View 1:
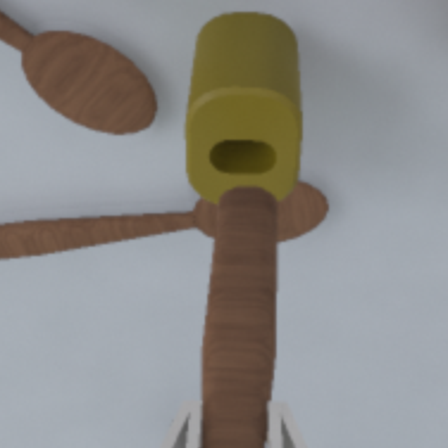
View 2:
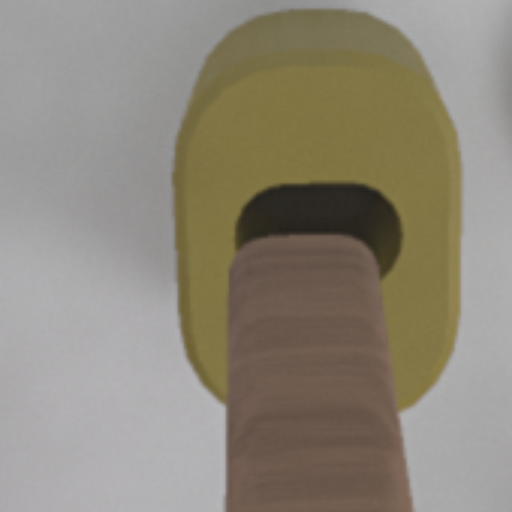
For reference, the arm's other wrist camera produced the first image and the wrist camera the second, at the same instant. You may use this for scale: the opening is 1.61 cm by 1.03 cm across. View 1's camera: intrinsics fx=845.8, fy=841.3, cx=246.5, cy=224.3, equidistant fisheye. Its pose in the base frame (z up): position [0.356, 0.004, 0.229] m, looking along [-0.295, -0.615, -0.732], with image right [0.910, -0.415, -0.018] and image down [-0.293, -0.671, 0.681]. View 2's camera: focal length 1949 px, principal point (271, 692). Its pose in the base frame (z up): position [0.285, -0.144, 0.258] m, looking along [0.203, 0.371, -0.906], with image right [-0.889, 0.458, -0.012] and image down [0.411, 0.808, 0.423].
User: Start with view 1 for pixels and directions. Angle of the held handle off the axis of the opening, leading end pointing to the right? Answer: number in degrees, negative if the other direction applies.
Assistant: 1
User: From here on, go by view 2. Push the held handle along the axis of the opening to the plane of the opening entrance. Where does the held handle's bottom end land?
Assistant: (301, 230)
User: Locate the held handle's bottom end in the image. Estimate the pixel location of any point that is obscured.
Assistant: (302, 259)
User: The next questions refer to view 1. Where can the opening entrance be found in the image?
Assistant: (242, 157)
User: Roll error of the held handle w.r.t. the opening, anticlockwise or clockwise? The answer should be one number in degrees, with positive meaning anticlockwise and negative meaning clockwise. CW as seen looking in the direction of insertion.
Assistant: 0
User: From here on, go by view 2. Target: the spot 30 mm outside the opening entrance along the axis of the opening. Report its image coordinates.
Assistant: (322, 316)
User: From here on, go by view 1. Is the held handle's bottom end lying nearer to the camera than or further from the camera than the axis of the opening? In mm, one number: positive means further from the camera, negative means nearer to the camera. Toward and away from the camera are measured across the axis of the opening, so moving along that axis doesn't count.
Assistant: 0.8
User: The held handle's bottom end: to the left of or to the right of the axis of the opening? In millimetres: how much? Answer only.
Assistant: Right, 1.6 mm
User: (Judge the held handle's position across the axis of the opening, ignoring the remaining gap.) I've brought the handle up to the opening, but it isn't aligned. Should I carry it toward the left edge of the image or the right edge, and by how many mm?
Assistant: The left edge, 1.6 mm
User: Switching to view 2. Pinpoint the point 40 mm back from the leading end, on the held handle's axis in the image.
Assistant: (316, 470)
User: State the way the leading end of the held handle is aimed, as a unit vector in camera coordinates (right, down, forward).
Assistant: [-0.01, -0.57, 0.82]
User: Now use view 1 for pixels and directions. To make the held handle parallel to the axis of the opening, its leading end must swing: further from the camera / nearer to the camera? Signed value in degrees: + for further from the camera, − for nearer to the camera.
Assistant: -9
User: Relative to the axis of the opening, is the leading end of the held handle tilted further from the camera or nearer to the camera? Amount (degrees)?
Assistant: Further, 9°
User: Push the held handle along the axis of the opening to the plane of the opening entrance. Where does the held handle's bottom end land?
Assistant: (249, 160)
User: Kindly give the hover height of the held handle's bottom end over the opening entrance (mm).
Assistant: 12.4 mm
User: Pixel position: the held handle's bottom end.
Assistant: (248, 194)
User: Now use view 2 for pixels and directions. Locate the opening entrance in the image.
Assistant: (318, 238)
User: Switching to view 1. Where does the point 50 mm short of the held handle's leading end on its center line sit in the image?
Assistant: (239, 340)
